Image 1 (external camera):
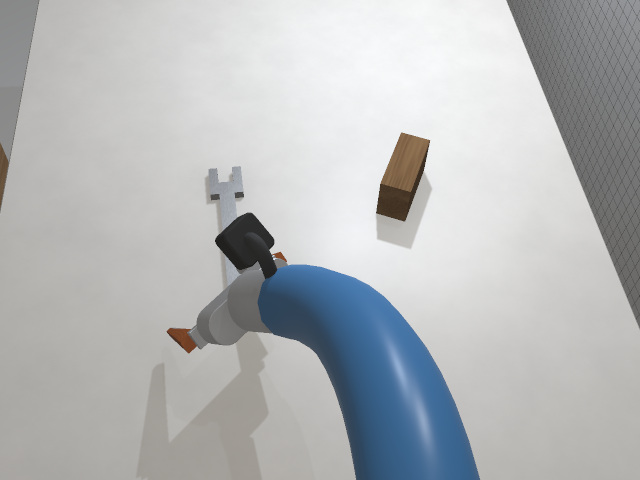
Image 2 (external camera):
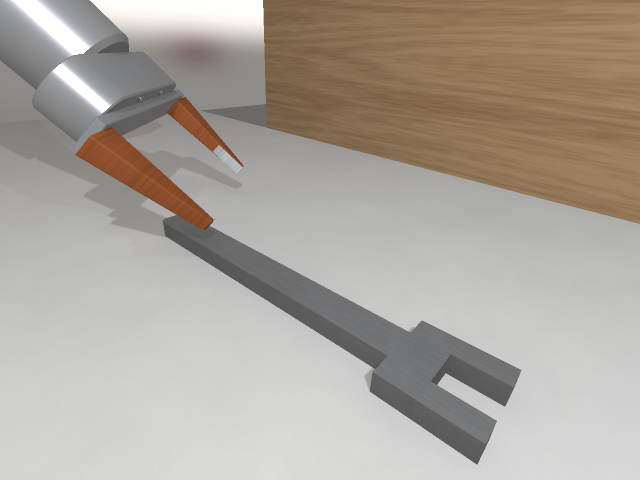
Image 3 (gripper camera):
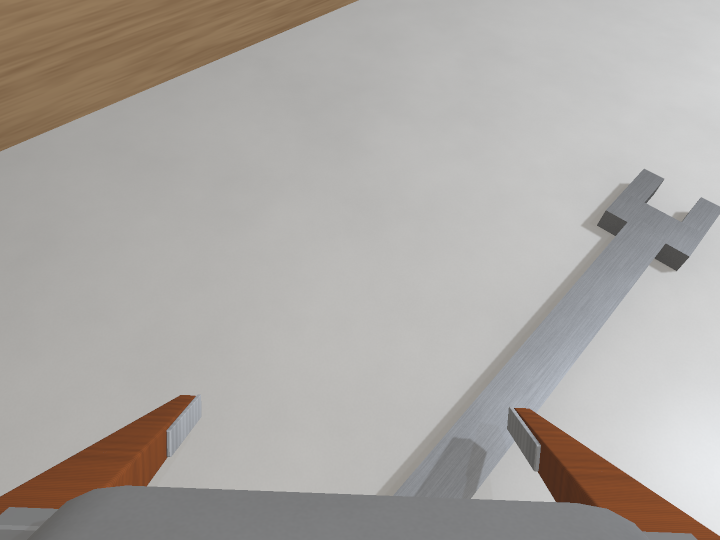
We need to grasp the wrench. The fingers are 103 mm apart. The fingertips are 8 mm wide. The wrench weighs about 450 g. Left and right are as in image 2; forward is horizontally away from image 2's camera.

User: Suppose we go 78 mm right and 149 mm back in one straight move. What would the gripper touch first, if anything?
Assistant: Nothing
